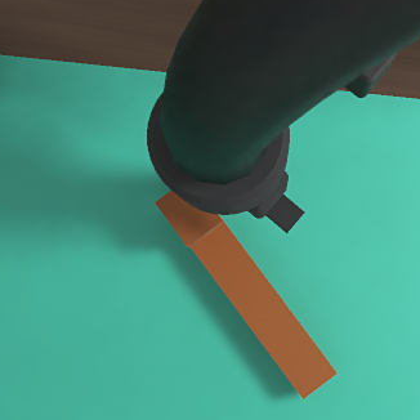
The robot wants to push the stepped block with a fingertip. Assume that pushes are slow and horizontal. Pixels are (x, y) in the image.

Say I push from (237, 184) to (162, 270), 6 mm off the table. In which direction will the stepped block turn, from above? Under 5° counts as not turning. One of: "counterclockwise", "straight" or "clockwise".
counterclockwise
